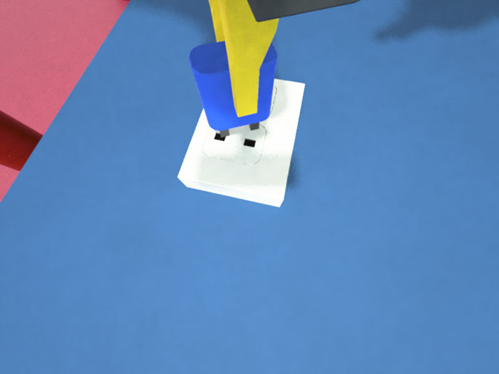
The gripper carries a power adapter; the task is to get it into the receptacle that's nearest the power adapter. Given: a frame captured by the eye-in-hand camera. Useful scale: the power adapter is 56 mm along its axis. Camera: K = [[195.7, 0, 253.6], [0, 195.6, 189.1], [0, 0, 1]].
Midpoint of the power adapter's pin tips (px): [239, 131]
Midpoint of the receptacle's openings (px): [234, 140]
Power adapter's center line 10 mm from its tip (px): [238, 121]
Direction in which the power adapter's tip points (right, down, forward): [-0.02, 0.37, 0.93]
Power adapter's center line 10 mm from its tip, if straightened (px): [238, 122]
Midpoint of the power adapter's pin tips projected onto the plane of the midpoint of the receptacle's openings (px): [239, 131]

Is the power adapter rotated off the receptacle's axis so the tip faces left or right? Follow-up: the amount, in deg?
1° left

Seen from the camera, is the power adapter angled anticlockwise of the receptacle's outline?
Yes

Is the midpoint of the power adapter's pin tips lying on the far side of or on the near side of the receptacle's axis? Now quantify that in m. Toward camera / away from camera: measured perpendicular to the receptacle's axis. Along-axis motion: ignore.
0.0062 m to the far side

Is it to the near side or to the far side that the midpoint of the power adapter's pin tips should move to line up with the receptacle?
Near side

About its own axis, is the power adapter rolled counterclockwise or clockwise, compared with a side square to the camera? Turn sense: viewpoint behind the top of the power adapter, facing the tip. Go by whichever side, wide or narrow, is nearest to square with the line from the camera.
Counterclockwise
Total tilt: 3°
